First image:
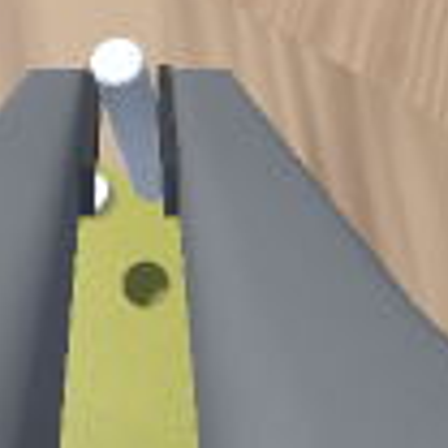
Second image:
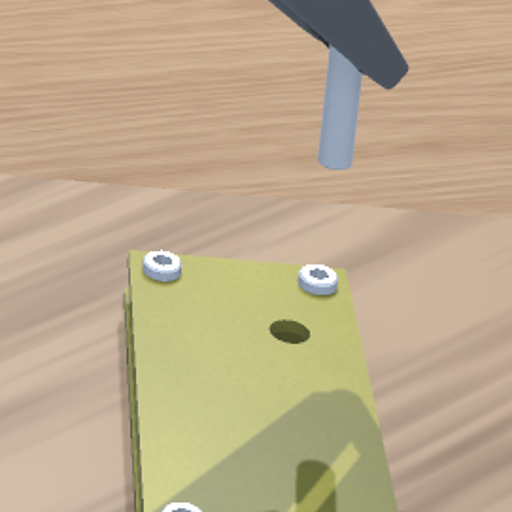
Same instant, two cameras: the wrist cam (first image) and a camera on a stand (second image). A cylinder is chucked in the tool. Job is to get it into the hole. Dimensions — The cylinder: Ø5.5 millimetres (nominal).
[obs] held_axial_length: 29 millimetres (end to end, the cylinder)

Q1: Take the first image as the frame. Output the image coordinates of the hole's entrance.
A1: [146, 284]
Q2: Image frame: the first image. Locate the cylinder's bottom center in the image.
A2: [154, 181]
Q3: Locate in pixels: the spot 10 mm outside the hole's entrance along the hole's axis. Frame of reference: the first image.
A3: [141, 261]
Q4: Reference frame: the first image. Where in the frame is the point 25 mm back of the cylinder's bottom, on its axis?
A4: [123, 80]
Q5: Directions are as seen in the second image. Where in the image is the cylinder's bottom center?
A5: [334, 163]
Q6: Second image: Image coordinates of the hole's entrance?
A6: [289, 331]
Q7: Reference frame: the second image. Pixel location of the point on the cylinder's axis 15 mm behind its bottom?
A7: [344, 77]
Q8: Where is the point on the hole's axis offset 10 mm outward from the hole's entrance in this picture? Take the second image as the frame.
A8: [296, 280]
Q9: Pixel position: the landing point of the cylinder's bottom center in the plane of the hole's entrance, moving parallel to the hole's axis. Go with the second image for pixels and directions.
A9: [309, 338]
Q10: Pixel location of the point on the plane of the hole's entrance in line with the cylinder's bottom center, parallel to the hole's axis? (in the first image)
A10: [167, 273]
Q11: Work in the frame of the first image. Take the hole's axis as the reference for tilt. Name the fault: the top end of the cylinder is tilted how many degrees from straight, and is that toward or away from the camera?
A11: 3 degrees away from the camera
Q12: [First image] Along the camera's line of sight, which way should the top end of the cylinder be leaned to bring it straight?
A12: Toward the camera
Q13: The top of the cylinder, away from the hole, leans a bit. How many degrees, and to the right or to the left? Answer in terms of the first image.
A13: 4° to the left
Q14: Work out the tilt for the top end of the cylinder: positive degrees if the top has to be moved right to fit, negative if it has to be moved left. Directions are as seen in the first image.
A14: +4°
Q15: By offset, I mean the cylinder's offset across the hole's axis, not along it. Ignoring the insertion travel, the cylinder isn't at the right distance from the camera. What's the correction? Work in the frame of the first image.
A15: Bring it closer to the camera.
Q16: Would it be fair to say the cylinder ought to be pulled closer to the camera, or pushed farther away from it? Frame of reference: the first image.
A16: pulled
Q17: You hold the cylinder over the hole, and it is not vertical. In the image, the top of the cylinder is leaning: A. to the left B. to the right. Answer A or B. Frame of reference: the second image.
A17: A
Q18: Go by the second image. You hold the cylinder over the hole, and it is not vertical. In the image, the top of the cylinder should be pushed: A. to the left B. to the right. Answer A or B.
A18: B
